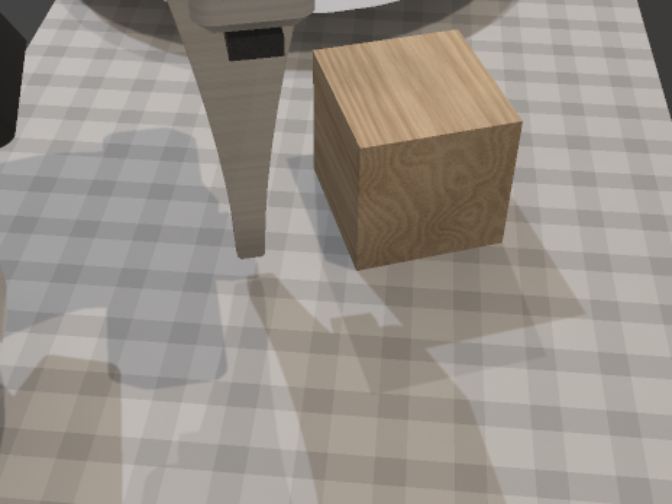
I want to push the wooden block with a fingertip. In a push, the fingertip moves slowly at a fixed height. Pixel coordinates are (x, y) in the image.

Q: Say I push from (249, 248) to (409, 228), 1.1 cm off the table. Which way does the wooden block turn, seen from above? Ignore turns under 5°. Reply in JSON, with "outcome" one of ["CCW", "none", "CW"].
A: {"outcome": "CCW"}
